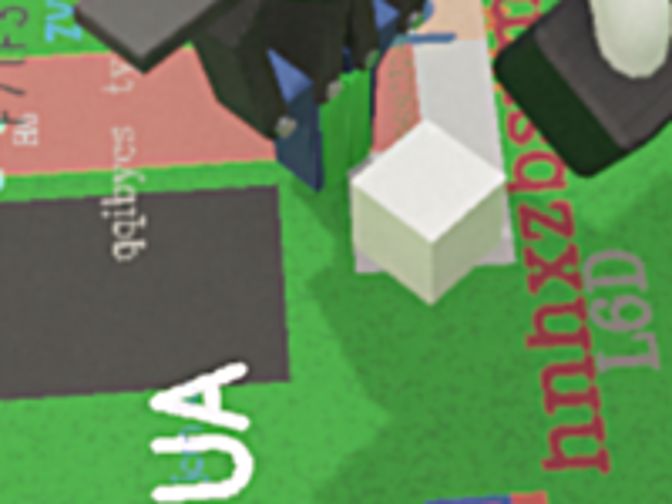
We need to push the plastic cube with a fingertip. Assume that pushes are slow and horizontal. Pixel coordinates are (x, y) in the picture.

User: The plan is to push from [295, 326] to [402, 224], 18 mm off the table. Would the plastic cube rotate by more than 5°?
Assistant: No.
